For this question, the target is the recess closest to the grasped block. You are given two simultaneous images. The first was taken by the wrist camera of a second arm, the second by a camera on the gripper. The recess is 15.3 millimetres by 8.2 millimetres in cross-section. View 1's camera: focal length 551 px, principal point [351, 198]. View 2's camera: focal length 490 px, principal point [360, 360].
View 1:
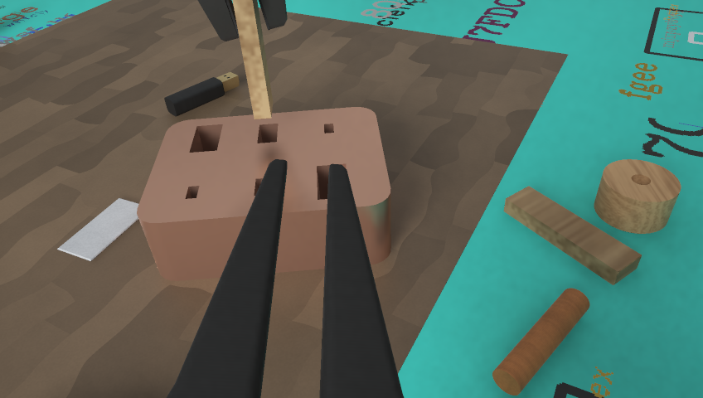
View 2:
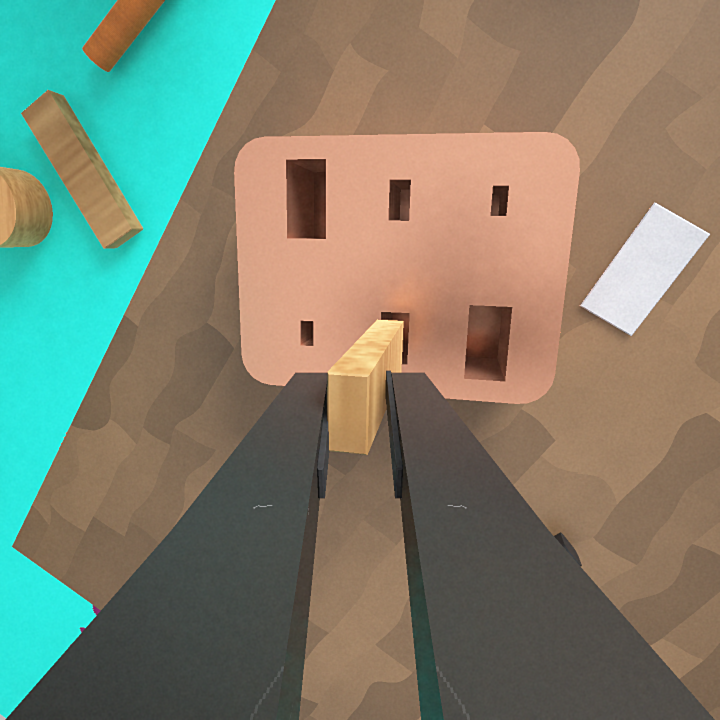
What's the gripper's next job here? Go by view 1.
It's lined up and straight, so slide it straight in.

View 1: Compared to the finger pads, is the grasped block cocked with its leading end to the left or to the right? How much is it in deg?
Left, 10.9°

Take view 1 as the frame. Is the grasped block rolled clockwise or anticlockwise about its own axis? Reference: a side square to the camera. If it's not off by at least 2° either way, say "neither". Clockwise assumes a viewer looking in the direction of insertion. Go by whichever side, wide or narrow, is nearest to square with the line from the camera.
Clockwise
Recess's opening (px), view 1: [267, 133]
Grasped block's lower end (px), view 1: [263, 110]
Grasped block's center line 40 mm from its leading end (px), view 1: [248, 16]
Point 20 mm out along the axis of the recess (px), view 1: [260, 91]
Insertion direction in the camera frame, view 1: [0.05, 0.78, 0.62]
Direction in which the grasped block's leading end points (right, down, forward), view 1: [0.05, 0.78, 0.62]
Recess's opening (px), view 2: [394, 338]
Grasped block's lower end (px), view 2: [389, 345]
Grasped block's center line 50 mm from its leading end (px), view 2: [351, 407]
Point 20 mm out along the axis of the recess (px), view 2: [384, 353]
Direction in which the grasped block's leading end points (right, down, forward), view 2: [0.19, -0.24, 0.95]
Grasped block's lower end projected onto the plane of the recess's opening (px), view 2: [394, 338]
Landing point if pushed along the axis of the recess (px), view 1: [267, 133]
